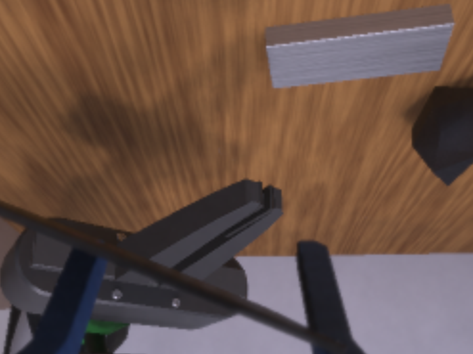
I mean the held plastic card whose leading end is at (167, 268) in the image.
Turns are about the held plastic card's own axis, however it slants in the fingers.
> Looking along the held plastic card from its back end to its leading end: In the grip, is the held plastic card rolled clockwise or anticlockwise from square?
Clockwise

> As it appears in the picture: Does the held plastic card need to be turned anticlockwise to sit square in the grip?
Yes

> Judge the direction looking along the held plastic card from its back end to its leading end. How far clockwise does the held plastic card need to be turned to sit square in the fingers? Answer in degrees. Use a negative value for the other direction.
-22.1
